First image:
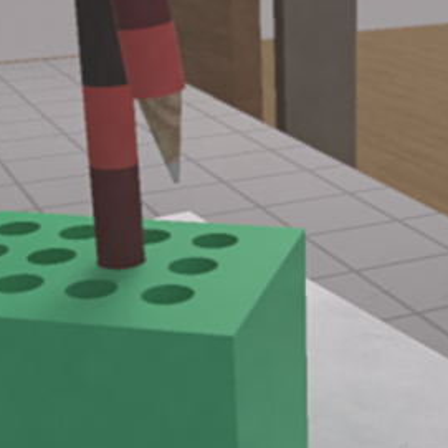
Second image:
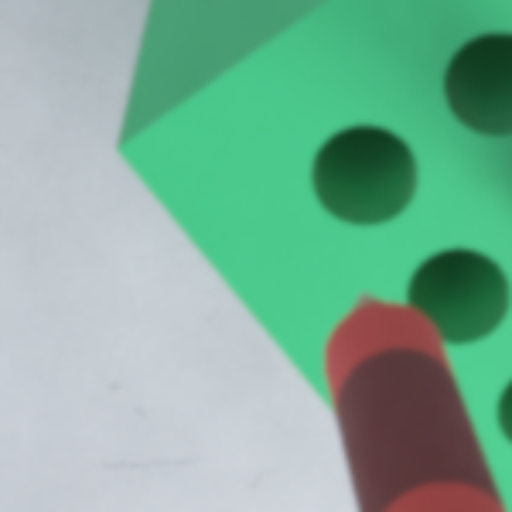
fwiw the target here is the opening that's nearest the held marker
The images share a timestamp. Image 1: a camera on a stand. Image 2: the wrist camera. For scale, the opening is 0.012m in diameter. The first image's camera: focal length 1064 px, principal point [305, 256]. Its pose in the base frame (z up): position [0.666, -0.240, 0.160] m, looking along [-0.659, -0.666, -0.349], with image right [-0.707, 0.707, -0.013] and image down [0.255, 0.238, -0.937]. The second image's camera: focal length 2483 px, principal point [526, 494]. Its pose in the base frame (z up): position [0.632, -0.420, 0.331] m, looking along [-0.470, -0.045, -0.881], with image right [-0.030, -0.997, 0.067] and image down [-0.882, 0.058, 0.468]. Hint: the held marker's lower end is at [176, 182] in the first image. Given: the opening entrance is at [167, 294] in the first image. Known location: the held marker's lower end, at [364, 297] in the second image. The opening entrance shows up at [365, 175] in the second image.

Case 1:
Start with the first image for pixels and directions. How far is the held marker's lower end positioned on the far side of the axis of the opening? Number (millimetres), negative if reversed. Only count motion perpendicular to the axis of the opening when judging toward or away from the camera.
1.9
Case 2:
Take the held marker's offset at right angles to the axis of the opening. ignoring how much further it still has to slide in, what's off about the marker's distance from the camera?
it's too far
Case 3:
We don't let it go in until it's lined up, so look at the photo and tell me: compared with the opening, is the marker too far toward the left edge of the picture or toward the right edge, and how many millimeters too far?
Toward the right edge, 3.4 mm
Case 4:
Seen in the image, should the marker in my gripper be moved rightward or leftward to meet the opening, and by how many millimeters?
Leftward, 3.4 mm
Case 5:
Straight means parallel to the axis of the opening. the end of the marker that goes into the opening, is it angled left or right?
right
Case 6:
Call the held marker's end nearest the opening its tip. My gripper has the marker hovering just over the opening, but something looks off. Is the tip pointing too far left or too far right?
Too far right.
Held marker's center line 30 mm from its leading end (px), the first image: [148, 44]
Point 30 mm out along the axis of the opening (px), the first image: [159, 163]
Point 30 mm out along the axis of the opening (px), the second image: [367, 282]
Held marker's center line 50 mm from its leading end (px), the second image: [419, 473]
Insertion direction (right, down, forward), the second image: [-0.07, -0.47, 0.88]
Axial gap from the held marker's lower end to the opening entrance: 24.9 mm
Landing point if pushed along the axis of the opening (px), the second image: [362, 208]
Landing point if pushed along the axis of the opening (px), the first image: [182, 290]
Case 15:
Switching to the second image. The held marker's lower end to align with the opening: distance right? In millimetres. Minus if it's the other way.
0.4
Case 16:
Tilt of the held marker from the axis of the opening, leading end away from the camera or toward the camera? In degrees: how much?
Away, 6 degrees
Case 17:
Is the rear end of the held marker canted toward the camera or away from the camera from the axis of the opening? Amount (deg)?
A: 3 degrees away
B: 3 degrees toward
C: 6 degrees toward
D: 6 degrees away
C
